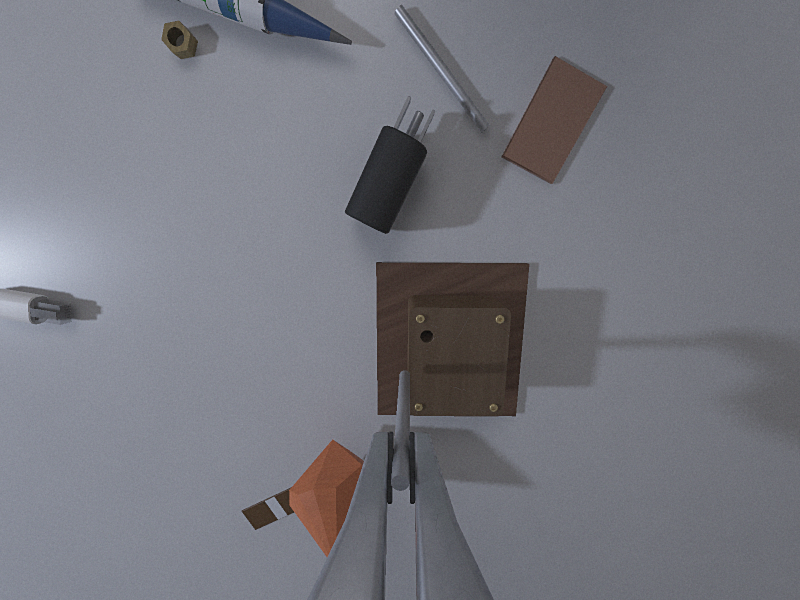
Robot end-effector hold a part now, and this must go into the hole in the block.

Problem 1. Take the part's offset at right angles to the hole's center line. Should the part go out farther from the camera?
No
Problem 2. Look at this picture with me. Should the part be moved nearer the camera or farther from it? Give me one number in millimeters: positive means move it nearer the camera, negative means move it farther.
+16.4 mm
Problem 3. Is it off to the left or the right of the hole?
left
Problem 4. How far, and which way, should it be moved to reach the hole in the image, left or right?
12.9 mm right
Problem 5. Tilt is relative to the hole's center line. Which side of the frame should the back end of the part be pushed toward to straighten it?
Right
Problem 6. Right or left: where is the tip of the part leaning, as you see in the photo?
right
